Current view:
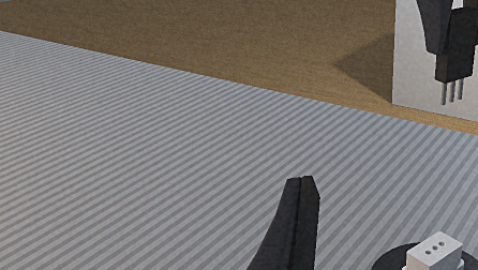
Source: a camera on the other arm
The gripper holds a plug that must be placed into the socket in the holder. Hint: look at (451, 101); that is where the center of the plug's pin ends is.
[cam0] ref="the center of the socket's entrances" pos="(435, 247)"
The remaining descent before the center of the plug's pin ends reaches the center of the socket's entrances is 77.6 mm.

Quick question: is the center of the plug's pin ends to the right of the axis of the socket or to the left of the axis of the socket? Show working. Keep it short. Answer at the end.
Bottom at (451, 101), socket at (435, 247)
Gap along the axis ≈ 77.6 mm
Pushed straight in, it lands at (436, 248)
Its miss has a component of 1.7 px to the right
Scale that way ≈ 2.03 px/mm
Offset = 1.7 / 2.03 = 0.8 mm
Answer: Right

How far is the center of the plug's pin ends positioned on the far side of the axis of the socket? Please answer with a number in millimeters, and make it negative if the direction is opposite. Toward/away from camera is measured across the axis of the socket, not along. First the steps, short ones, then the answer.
Bottom at (451, 101), socket at (435, 247)
Gap along the axis ≈ 77.6 mm
Pushed straight in, it lands at (436, 248)
Its miss has a component of 0.5 px nearer to the camera
Scale that way ≈ 1.22 px/mm
Offset = 0.5 / 1.22 = 0.4 mm
Answer: -0.4
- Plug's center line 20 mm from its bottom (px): (455, 55)
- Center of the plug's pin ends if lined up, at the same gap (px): (449, 101)
